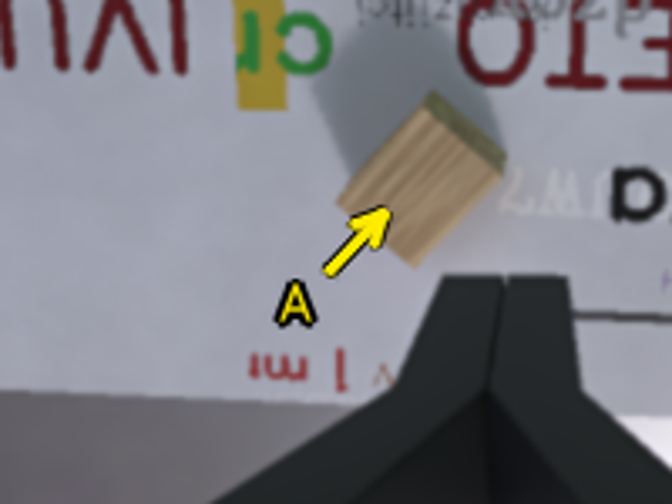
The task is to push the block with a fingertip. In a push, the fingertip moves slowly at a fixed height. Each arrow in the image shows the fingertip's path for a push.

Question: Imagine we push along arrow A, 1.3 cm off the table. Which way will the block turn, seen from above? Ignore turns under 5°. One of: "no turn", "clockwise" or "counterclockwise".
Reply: no turn
